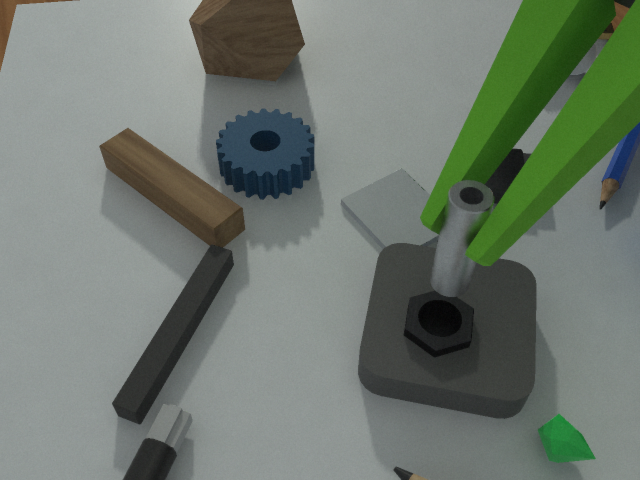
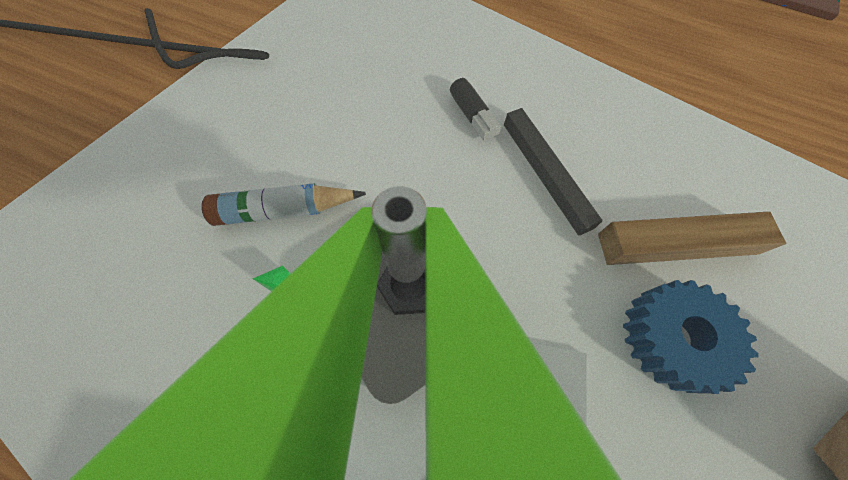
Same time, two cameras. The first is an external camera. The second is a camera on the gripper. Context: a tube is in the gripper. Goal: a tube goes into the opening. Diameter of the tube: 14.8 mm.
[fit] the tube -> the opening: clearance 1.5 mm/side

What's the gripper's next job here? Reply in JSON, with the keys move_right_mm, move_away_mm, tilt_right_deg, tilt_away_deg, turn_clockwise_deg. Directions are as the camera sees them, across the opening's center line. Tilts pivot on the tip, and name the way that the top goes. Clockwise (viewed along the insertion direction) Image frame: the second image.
{"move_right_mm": 0.1, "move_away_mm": -0.3, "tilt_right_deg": 0, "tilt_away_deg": 0, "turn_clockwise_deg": 0}
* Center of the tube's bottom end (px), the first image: (449, 280)
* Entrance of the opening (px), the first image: (440, 317)
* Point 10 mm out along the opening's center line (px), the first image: (443, 304)
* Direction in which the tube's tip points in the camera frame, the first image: [-0.01, 0.63, 0.78]
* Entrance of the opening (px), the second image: (409, 282)
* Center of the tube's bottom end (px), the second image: (406, 264)
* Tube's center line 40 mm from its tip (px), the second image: (400, 220)
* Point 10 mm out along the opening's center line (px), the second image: (408, 276)
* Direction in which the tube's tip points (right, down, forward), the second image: [0.00, 0.38, 0.92]
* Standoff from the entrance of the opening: 26 mm
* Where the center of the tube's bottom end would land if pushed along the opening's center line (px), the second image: (409, 282)
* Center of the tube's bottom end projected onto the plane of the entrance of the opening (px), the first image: (440, 318)
